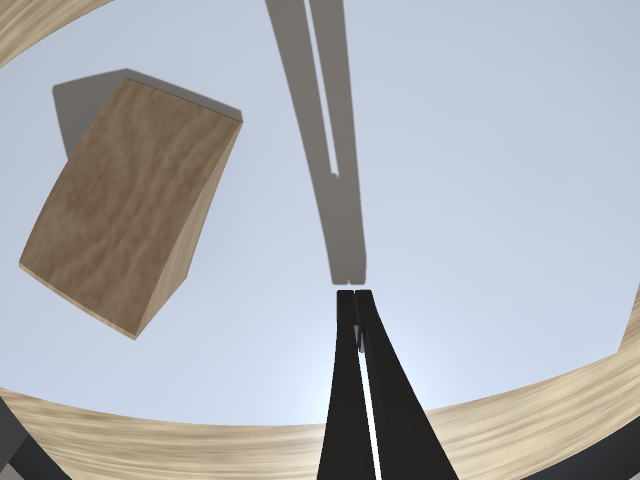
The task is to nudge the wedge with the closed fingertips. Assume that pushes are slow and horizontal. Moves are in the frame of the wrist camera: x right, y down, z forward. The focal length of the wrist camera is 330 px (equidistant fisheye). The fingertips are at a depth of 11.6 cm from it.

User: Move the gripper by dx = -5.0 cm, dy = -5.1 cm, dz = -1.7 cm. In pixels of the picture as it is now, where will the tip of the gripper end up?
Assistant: (204, 153)

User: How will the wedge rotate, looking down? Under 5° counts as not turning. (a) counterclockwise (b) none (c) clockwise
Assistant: a
